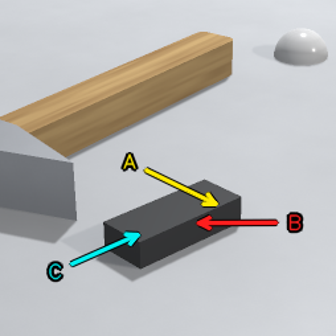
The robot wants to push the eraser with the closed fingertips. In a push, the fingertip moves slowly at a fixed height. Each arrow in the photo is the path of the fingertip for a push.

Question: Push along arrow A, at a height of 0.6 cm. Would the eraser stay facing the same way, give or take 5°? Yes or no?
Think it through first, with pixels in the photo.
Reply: The push goes from (146, 170) to (215, 203).
In the photo, it goes mostly right.
The center of mass is at (174, 222).
The push's line passes above the center of mass.
Pushing right, above the center of mass, turns it clockwise.
Answer: No
